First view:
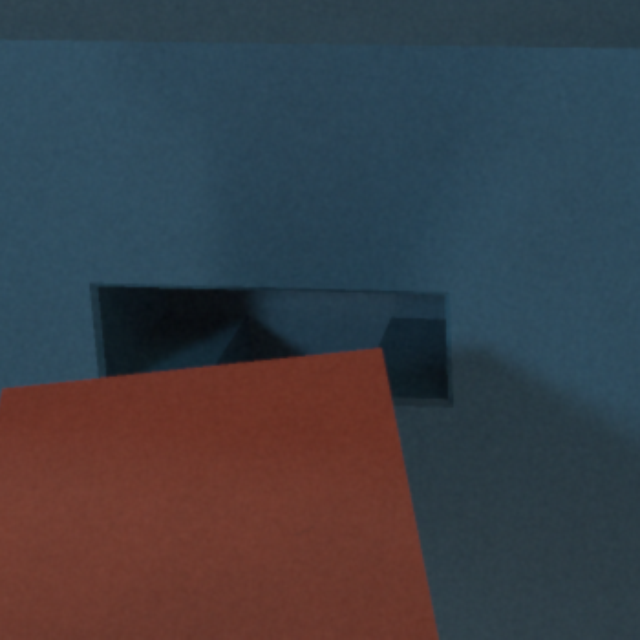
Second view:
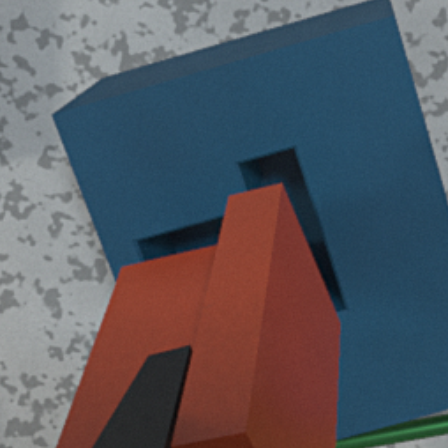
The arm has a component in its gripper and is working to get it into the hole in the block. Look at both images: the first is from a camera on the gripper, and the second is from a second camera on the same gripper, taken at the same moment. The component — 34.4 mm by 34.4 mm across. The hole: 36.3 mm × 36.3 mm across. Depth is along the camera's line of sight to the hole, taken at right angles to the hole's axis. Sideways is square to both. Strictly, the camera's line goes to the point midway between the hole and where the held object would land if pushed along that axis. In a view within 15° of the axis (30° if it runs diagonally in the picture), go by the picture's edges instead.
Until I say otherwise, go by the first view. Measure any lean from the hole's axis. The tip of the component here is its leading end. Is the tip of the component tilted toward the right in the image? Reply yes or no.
no
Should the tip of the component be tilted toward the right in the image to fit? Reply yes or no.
yes
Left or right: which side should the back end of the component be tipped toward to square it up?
Left
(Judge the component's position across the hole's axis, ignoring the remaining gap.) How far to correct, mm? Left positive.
-2.7 mm
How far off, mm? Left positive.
2.7 mm
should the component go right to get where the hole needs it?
yes
